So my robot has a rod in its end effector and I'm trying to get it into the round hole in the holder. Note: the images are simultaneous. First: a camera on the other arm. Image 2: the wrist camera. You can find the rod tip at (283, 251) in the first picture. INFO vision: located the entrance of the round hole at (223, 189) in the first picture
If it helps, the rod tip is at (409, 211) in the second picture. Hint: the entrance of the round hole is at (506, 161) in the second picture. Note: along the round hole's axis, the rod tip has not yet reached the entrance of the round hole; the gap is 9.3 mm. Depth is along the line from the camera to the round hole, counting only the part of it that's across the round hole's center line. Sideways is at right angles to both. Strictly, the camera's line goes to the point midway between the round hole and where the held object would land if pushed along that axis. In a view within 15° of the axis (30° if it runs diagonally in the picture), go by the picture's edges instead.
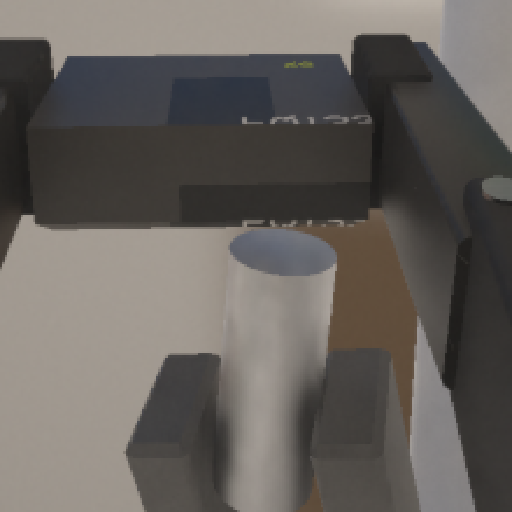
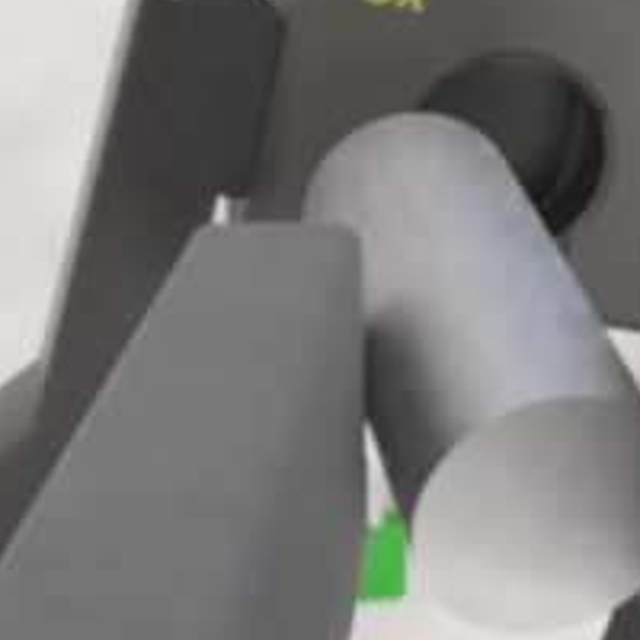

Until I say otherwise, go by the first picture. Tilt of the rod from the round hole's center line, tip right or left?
right

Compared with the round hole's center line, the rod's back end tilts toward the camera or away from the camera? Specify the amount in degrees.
toward, 5°

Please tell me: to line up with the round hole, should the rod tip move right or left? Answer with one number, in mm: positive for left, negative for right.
9.3

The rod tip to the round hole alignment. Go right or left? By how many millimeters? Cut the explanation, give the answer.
left, 9.3 mm

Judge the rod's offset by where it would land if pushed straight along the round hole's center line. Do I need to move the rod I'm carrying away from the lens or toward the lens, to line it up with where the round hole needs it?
I need to move it away from the lens.

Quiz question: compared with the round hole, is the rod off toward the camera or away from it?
Toward it
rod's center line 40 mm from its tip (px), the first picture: (262, 475)
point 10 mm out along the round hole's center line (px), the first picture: (224, 247)
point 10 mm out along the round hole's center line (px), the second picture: (531, 202)
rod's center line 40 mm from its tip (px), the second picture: (548, 510)
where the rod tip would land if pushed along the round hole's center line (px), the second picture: (393, 172)
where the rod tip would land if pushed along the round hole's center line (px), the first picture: (283, 196)

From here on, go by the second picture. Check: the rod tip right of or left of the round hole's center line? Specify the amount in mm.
left, 8.8 mm

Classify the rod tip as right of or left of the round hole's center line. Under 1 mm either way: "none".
left
